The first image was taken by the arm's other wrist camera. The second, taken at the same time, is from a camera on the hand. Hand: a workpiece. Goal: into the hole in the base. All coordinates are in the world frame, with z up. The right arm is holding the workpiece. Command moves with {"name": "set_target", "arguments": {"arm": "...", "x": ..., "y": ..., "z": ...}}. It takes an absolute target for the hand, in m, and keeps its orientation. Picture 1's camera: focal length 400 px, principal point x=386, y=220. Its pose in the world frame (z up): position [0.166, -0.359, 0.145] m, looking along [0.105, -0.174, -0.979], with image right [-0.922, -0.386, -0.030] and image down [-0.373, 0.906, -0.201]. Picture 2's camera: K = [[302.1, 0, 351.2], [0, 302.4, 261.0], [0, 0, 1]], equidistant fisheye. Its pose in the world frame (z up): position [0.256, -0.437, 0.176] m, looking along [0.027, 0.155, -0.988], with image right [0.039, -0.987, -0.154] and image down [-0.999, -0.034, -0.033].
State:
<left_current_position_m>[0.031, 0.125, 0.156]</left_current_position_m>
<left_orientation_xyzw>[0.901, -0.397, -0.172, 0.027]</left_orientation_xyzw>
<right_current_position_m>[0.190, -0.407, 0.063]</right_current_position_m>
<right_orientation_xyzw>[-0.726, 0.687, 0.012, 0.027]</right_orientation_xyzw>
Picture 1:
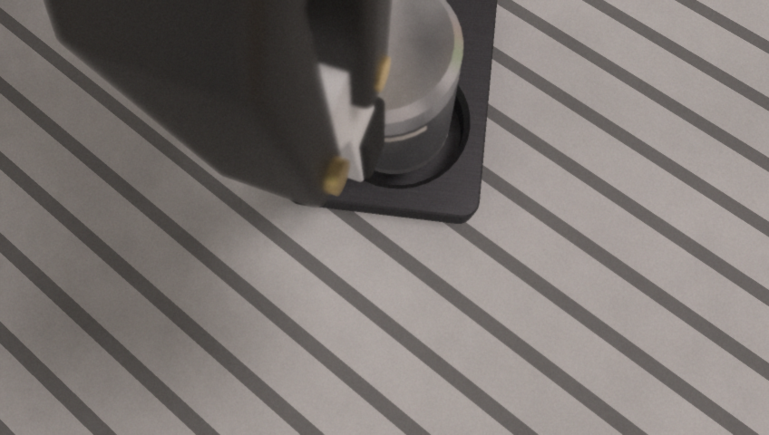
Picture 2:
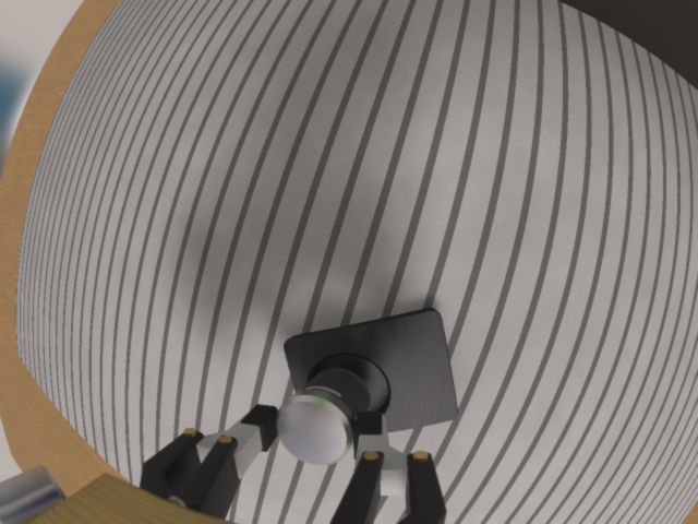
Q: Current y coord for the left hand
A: 0.125
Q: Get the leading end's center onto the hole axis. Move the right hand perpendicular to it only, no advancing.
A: {"name": "set_target", "arguments": {"arm": "right", "x": 0.191, "y": -0.410, "z": 0.063}}
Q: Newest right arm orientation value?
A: [-0.726, 0.687, 0.012, 0.027]
